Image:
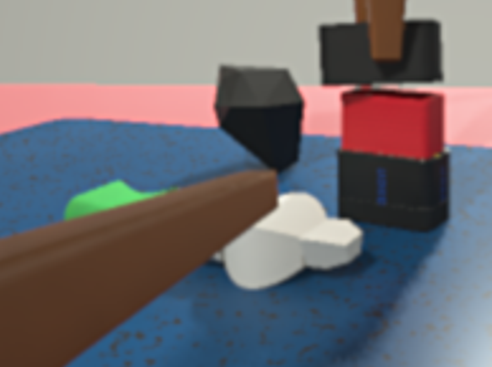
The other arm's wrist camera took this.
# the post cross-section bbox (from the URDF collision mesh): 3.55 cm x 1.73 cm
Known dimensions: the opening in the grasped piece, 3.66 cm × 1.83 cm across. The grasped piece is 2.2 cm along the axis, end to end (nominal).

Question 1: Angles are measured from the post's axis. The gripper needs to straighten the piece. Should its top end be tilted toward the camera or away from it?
toward
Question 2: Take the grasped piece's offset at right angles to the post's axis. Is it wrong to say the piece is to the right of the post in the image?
Yes
